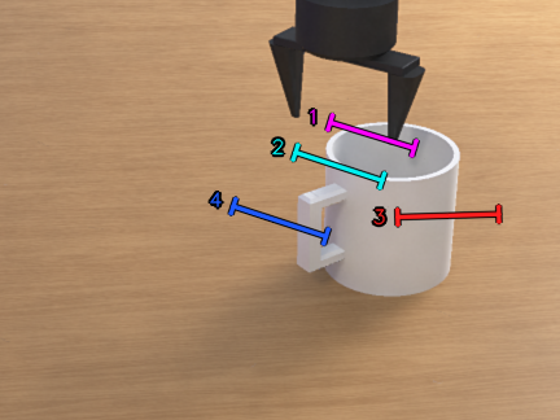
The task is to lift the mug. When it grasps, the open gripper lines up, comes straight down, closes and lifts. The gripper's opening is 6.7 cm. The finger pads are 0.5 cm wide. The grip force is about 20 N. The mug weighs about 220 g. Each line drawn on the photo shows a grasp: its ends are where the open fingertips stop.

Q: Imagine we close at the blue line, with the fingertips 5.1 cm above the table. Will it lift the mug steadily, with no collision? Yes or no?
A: No
